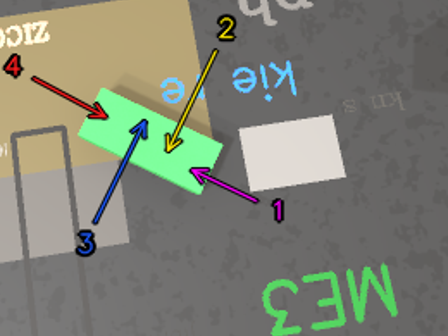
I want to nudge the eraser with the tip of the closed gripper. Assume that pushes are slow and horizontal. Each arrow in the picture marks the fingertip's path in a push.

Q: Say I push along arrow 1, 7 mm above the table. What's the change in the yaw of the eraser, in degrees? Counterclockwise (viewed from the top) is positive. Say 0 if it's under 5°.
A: 0
